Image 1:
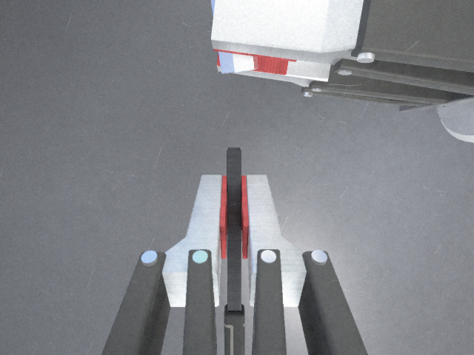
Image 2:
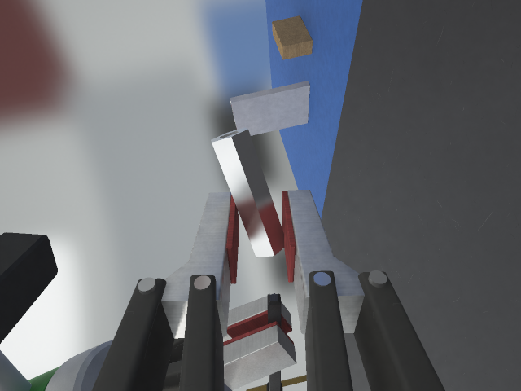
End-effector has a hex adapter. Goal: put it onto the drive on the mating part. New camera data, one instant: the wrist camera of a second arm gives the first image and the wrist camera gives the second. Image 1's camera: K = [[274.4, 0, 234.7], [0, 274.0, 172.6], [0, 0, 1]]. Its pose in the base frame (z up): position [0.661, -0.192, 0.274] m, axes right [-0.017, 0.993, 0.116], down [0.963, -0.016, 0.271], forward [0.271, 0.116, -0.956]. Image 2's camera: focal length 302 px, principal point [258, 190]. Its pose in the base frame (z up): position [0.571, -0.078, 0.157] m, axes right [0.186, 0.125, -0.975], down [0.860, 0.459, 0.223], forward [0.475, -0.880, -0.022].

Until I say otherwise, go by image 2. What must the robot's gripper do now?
Tilt the hex adapter's rear end 17° to the right and 7° nearer to the camera, pivoting on its leading end. Twist it 13° clockwise, as seen from its rear end. Shift the hex adapter 2 mm to the right and 3 mm further from the camera. Then push it straight on.
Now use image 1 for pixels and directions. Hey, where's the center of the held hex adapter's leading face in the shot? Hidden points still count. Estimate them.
[240, 71]
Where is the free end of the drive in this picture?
[234, 147]
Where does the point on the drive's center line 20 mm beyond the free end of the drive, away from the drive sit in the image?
[233, 100]
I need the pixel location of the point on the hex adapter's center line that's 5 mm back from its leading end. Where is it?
[238, 58]
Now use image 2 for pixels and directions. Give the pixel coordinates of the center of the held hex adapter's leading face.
[270, 247]
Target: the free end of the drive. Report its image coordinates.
[274, 297]
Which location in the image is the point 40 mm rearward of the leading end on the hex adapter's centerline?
[237, 157]
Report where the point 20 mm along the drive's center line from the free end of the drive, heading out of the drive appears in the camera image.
[273, 264]
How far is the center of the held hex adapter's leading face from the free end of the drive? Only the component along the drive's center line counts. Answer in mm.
32 mm
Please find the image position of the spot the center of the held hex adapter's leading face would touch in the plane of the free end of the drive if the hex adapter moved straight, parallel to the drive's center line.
[270, 302]
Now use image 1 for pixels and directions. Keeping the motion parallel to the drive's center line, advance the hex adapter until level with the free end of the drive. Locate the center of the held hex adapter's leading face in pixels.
[240, 147]
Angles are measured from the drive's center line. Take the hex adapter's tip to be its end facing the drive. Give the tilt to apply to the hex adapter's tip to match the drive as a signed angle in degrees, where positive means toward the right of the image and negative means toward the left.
-8°
